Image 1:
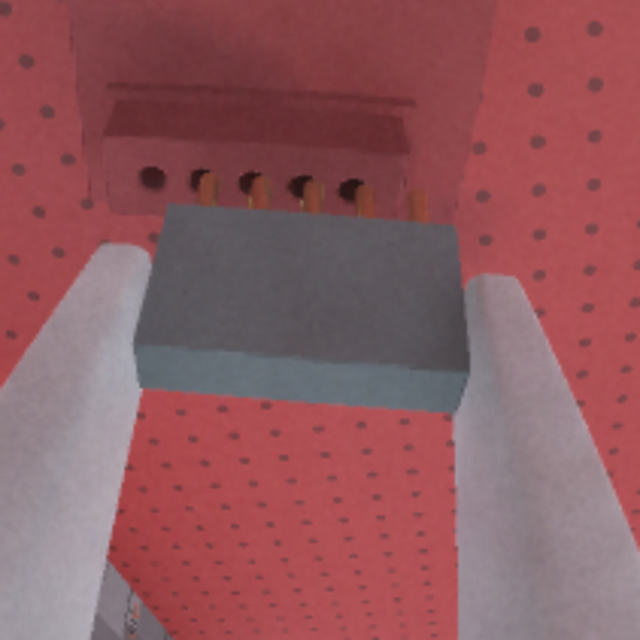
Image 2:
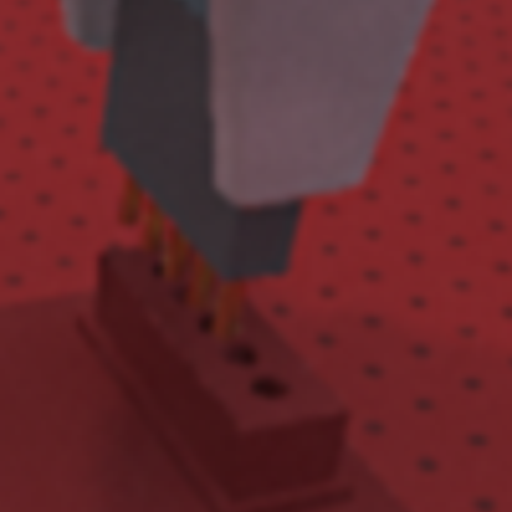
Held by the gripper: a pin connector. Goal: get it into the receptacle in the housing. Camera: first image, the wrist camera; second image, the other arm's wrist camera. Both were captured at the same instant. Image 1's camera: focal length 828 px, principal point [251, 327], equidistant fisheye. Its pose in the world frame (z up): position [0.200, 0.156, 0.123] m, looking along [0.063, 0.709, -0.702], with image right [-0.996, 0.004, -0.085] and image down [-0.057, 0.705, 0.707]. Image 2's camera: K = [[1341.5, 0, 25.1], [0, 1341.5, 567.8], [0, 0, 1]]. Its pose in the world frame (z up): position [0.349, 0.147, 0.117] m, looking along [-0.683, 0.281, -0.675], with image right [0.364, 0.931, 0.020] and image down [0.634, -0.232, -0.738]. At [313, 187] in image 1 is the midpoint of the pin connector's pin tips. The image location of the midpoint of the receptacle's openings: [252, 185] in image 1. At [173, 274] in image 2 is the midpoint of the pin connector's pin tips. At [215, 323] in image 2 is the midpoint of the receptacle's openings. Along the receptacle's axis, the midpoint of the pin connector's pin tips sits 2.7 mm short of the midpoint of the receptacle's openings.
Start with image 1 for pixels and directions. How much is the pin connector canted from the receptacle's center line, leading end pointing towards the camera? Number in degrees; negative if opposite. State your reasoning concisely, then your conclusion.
Leading end at [313, 187]
30 mm back along its center line: [303, 336]
If it were straight, that would be at [307, 325]
The difference has a component of 11.8 px further from the camera
At about 5.52 px/mm, that's 11.8 / 5.52 = 2.1 mm
Its tail end leans asin(2.1 / 30) = 4° that way, so its leading end points nearer to the camera
Answer: 4

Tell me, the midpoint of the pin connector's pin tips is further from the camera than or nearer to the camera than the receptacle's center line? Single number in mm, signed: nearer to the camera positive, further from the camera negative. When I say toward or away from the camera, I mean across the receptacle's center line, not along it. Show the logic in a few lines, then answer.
Image 1: leading end at [313, 187], receptacle at [252, 185]
Image 2: leading end at [173, 274], receptacle at [215, 323]
Let g be the gap along the axis, d the offset away from image 1's camera, and s the offset to the right in image 1
s ≈ 9.6 mm
In image 1 it looks -1.0 mm out along the axis: 0.58 g + 0.81 d - 0.05 s = -1.0
In image 2 it looks 6.1 mm out along the axis: 0.85 g + 0.25 d + 0.46 s = 6.1
Solving: g = 2.7 mm, d = -2.6 mm
Answer: 2.6
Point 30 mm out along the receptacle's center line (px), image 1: [232, 317]
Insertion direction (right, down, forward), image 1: [0.08, -0.71, 0.70]
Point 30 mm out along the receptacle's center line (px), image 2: [243, 115]
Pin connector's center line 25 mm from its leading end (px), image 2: [204, 103]
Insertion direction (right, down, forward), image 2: [-0.02, 0.74, 0.67]
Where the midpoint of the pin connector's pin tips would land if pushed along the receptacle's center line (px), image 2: [171, 291]
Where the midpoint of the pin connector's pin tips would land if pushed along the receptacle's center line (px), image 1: [314, 177]

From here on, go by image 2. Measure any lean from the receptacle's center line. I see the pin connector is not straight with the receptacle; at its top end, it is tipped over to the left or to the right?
It is tipped to the right.

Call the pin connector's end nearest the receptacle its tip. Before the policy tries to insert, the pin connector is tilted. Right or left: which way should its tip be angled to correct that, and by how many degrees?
Right, 4 degrees
